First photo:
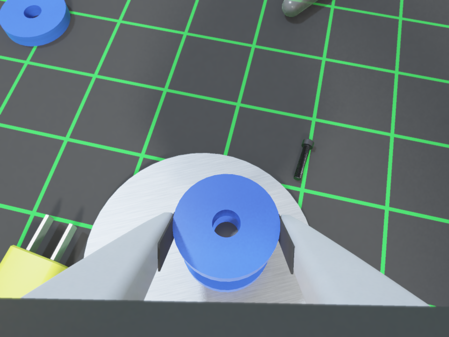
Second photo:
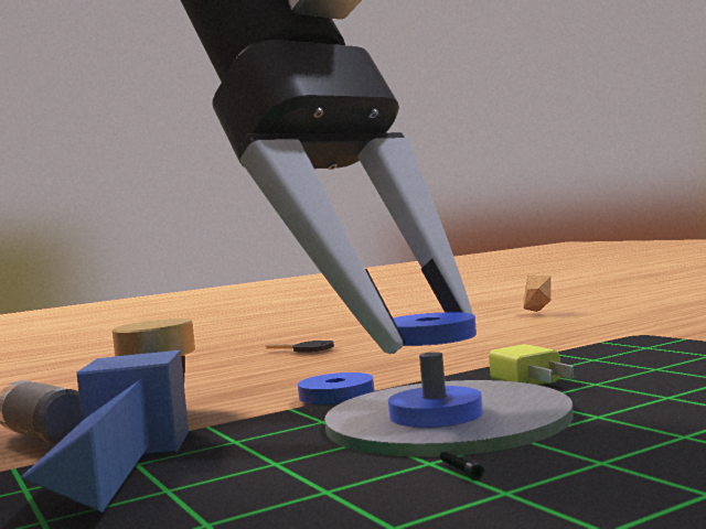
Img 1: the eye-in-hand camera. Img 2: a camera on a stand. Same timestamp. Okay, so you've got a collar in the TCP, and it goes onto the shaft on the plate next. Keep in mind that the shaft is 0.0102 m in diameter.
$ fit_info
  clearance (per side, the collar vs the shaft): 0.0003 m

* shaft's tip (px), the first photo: (226, 233)
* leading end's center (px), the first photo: (226, 229)
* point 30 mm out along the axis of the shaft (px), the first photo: (226, 211)
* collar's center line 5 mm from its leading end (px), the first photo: (226, 225)
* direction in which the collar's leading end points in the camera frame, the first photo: [0.00, 0.40, 0.91]
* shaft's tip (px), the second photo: (430, 354)
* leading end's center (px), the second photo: (429, 337)
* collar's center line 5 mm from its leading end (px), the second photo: (428, 326)
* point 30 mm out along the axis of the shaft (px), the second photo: (424, 285)
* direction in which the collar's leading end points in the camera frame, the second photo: [0.09, 0.99, 0.06]
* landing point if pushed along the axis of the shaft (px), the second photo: (430, 354)
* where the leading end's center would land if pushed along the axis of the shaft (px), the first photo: (226, 233)
